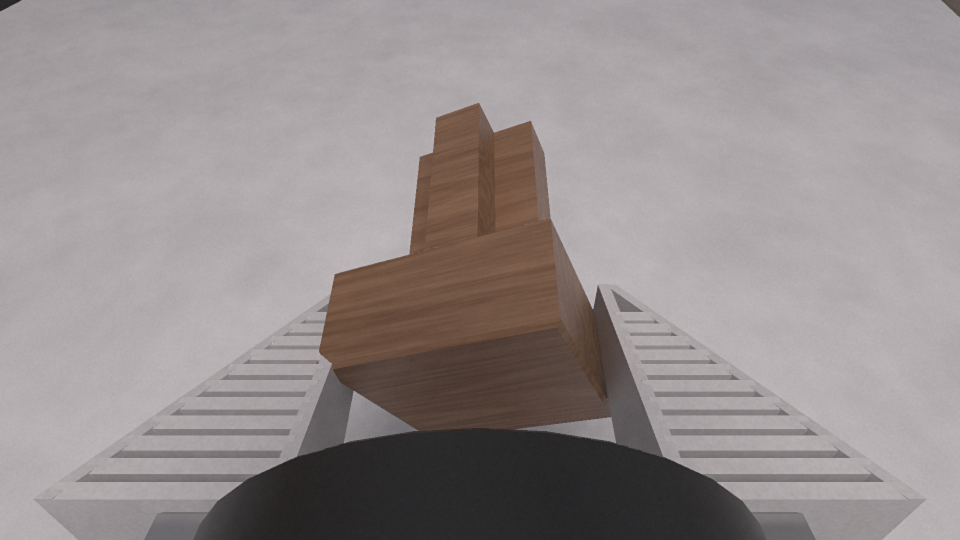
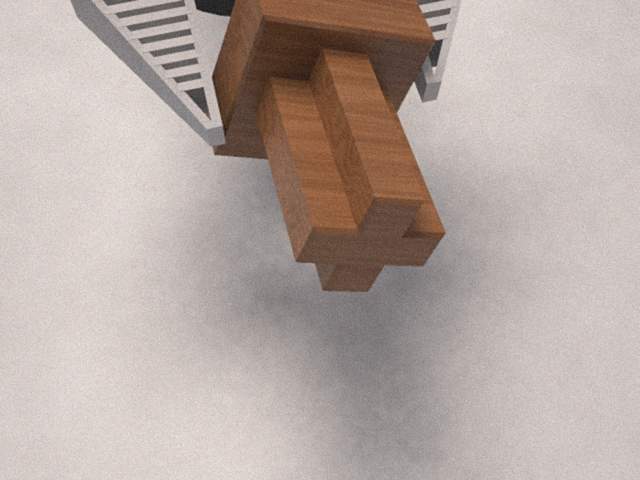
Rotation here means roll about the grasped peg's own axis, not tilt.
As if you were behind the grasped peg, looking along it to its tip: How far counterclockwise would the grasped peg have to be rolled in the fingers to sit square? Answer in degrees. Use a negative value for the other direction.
-23

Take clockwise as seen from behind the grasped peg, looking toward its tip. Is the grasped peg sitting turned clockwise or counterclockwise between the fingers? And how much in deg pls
Counterclockwise, 23°

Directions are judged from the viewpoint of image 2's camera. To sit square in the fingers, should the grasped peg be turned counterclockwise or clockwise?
Counterclockwise
